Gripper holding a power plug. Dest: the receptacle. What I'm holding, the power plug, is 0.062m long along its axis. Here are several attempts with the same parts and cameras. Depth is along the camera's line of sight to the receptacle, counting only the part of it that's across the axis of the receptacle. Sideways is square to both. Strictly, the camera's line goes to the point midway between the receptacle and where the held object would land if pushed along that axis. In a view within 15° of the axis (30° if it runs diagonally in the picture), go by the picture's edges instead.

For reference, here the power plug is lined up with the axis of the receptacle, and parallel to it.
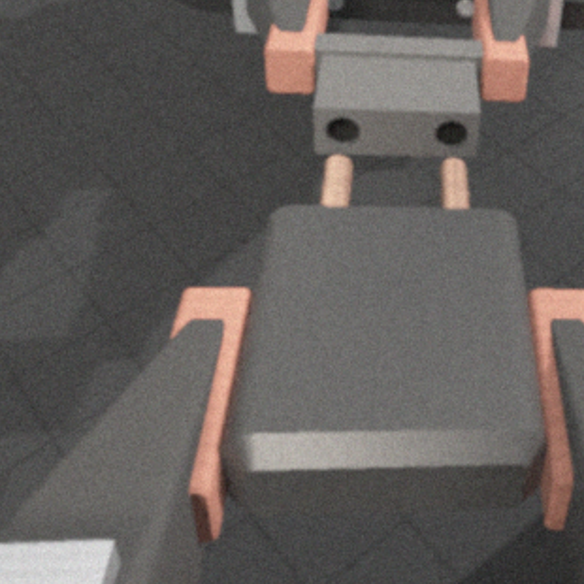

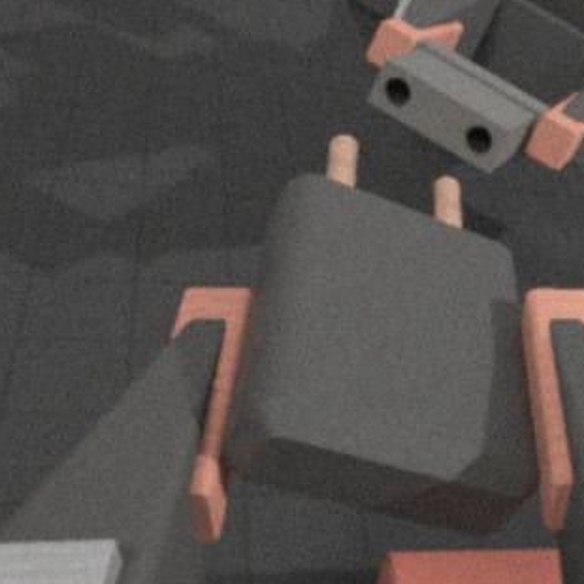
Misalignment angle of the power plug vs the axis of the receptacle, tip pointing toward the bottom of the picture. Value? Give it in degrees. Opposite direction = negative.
-30
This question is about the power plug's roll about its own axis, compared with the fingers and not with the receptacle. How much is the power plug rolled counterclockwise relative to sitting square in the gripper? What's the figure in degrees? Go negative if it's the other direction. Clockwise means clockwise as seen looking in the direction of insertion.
-25
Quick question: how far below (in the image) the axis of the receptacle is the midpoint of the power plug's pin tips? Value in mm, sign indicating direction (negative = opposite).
4.5
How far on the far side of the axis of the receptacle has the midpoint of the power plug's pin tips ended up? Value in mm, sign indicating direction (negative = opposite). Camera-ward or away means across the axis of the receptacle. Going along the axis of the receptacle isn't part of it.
-1.2
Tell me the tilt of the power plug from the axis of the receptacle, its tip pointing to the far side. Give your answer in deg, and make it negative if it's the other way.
8
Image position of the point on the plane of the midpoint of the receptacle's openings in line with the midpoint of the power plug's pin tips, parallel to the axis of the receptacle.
(452, 133)

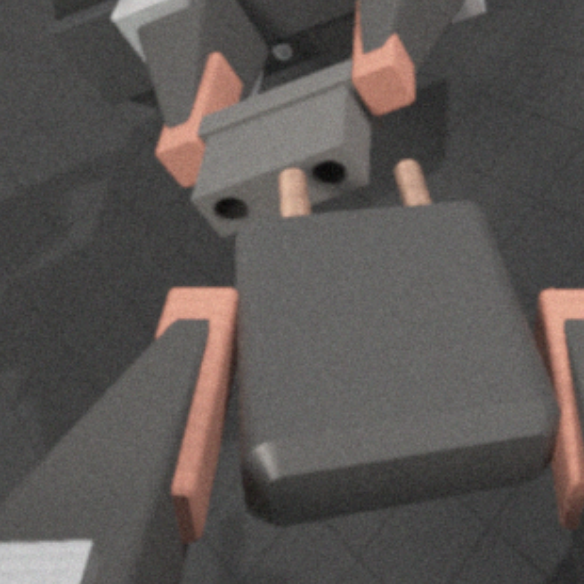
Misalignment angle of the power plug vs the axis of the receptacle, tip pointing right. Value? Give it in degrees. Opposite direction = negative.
-8
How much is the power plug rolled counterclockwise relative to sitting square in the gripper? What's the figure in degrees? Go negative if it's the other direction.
0
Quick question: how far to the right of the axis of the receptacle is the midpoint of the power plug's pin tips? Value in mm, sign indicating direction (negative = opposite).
11.2
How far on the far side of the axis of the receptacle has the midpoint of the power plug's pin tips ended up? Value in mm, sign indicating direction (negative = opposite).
-8.7
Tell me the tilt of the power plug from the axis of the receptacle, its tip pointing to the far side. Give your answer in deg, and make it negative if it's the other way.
5
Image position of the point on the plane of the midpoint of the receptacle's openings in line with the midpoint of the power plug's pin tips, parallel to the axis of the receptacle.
(351, 160)

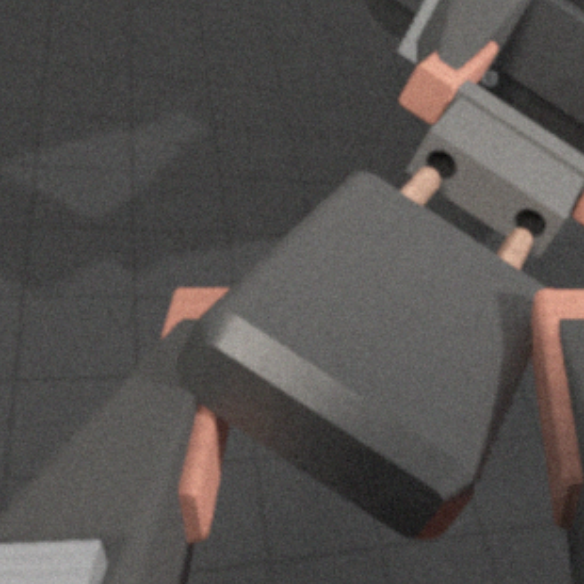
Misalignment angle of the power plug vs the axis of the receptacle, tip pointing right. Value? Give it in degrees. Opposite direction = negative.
0
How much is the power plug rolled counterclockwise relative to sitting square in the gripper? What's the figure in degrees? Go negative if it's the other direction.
-26
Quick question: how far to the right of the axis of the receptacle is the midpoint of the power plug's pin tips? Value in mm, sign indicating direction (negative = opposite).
-0.1
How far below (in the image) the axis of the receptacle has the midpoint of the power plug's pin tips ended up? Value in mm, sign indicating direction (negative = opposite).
0.0
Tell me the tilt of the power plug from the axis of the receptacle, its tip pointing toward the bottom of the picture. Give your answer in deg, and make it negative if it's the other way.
0
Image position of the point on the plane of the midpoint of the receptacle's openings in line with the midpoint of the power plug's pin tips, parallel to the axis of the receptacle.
(484, 194)

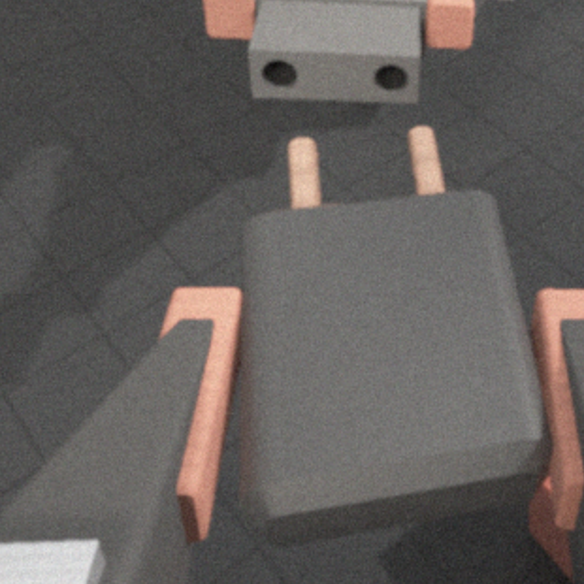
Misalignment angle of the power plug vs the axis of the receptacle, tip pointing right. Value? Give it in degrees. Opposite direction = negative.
-8
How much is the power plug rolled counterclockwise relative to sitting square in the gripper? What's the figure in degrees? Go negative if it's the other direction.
3
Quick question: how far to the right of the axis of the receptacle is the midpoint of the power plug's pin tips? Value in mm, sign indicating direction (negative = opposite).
5.4
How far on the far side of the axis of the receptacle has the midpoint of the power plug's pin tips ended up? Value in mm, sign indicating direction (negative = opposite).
1.7
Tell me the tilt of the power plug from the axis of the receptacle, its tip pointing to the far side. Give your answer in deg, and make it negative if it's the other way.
-8
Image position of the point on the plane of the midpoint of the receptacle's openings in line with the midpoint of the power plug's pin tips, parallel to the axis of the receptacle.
(366, 88)

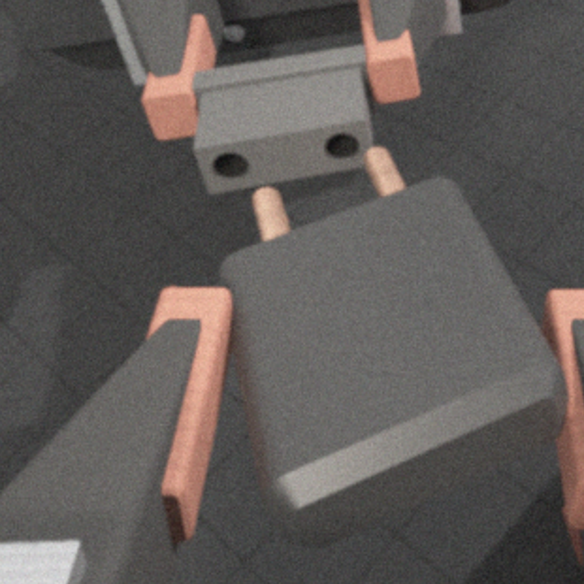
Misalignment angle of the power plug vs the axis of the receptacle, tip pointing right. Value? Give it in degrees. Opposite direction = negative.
-10
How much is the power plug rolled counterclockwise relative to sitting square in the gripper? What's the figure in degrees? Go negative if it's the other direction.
15
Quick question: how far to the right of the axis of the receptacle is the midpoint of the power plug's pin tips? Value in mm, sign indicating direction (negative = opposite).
5.6
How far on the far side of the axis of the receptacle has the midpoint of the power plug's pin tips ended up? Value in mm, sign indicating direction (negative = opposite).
-1.3
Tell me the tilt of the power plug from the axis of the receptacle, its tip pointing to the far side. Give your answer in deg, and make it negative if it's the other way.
2
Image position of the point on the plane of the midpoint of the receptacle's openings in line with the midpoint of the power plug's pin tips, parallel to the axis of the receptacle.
(320, 150)

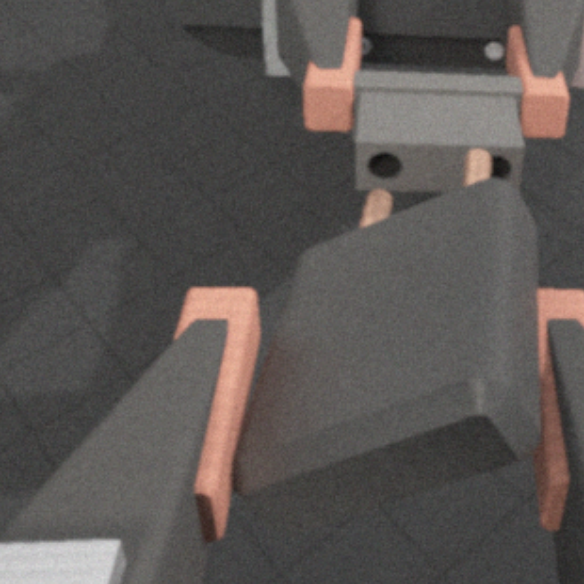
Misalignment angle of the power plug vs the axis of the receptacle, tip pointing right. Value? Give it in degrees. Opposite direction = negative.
6
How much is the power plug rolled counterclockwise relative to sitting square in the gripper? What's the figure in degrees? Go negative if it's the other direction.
31
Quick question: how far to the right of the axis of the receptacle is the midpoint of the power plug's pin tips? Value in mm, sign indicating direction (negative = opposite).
-2.0
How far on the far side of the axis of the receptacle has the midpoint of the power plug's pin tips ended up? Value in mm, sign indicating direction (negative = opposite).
0.1
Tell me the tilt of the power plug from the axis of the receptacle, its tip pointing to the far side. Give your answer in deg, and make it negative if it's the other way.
1
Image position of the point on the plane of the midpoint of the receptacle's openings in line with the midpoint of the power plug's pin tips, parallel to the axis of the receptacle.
(428, 169)

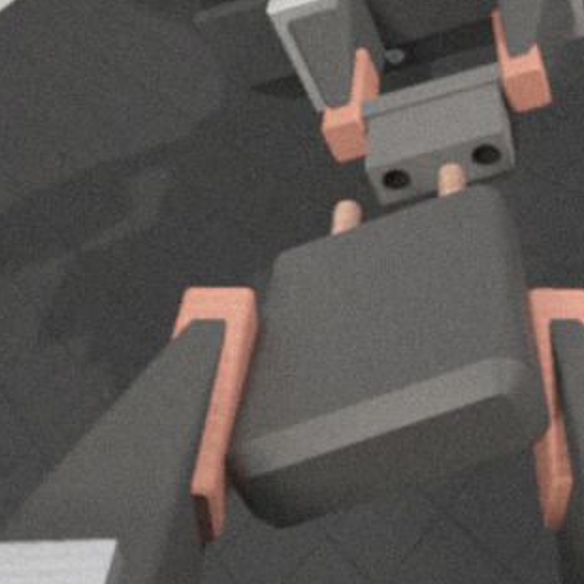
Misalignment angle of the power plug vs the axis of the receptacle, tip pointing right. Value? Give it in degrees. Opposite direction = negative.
0
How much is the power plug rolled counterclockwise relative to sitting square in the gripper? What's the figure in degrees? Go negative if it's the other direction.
24
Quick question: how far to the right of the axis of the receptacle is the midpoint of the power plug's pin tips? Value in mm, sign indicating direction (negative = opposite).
-7.7
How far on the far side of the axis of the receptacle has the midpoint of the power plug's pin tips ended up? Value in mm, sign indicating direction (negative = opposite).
-12.9
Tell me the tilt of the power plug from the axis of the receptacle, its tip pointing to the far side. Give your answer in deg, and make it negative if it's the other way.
9
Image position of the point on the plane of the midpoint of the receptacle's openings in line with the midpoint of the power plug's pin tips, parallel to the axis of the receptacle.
(401, 115)
